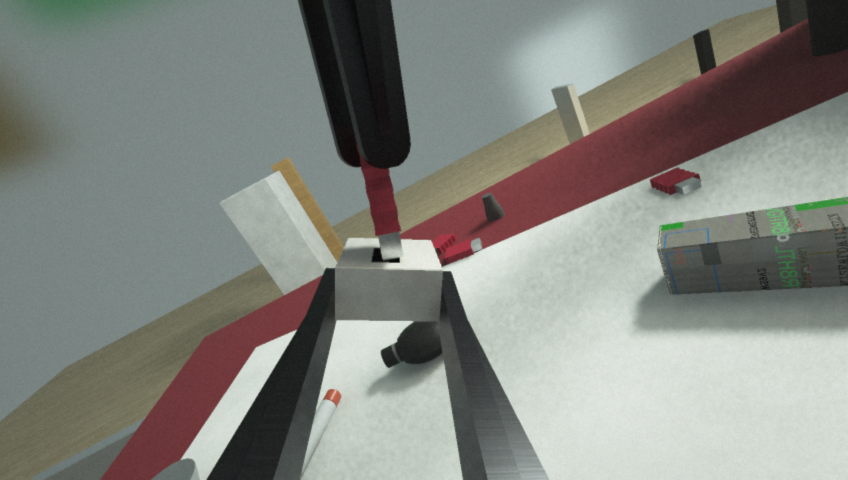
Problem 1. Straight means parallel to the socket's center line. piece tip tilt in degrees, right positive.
13
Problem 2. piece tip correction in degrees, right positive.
-13
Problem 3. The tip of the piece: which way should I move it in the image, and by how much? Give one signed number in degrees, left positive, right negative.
13°
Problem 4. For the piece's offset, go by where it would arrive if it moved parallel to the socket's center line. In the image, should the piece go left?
Yes
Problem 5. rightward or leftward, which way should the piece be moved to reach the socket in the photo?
leftward
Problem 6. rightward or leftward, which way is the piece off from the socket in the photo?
rightward
